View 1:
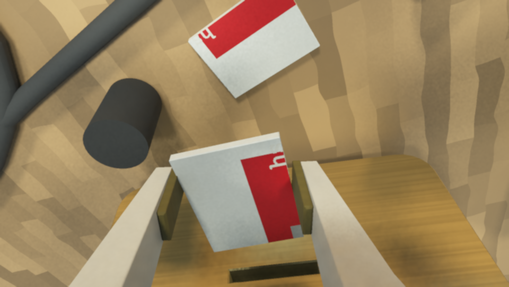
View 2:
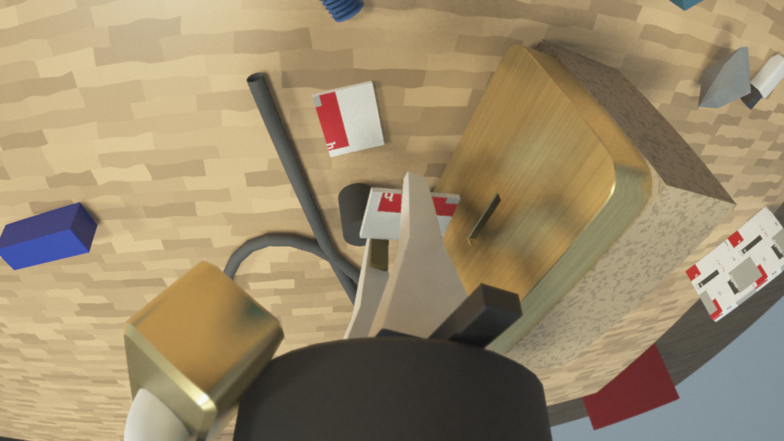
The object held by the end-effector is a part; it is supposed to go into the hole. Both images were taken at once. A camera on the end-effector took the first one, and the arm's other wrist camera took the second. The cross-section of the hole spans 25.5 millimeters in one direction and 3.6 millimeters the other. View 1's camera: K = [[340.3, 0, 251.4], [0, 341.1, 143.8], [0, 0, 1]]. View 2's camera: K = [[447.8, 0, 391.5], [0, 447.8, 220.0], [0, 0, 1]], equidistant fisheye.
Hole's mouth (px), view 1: [273, 271]
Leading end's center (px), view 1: [258, 241]
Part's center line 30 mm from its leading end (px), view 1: [225, 153]
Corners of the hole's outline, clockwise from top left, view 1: [229, 270], [317, 260], [319, 272], [228, 282]
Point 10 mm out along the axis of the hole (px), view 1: [269, 251]
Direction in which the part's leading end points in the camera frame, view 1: [0.24, 0.79, 0.57]
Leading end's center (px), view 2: [449, 219]
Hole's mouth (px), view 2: [483, 220]
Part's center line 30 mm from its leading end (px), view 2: [370, 214]
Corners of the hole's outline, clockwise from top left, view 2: [497, 193], [500, 200], [470, 245], [467, 238]
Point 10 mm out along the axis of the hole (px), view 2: [460, 217]
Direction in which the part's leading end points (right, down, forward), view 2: [0.97, 0.06, 0.23]
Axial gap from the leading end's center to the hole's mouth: 13.0 mm
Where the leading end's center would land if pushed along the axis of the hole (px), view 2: [479, 222]
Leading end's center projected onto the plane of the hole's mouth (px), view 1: [263, 268]
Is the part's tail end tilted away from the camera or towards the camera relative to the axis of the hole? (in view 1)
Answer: Away
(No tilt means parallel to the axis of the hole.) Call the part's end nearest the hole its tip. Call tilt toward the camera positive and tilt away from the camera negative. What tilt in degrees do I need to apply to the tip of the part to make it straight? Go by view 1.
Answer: -4°
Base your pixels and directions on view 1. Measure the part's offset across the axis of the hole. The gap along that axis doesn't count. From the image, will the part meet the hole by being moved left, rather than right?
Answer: No
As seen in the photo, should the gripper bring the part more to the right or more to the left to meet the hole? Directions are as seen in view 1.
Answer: It should bring it more to the right.
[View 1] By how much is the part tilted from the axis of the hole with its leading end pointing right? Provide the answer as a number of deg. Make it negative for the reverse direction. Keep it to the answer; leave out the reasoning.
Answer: 6
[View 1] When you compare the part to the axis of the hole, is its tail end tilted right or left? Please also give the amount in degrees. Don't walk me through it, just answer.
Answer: Left, 6 deg
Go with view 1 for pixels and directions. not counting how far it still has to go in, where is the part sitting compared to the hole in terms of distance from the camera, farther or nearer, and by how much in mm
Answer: farther, 1.5 mm
